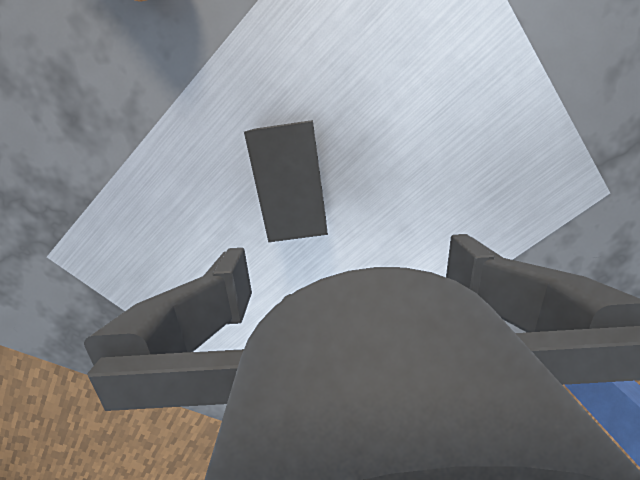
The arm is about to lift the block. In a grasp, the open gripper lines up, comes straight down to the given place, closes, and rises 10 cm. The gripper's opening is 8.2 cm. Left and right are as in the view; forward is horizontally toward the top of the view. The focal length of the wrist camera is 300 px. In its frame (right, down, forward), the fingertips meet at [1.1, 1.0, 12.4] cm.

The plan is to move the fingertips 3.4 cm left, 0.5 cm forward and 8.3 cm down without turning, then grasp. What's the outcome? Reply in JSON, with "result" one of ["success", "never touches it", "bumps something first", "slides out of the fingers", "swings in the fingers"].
{"result": "success"}
